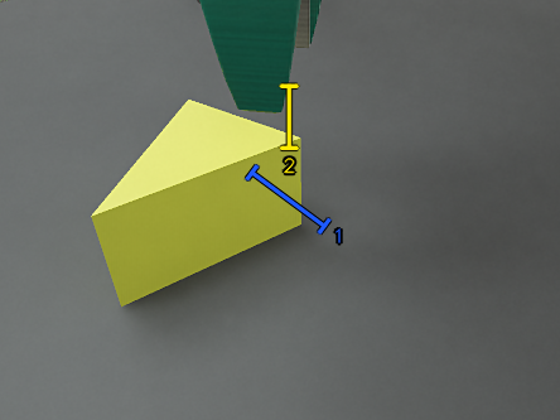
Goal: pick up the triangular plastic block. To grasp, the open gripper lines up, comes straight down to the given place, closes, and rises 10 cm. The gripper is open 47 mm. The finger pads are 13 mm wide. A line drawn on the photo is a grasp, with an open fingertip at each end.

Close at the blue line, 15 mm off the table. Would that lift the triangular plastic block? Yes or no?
No
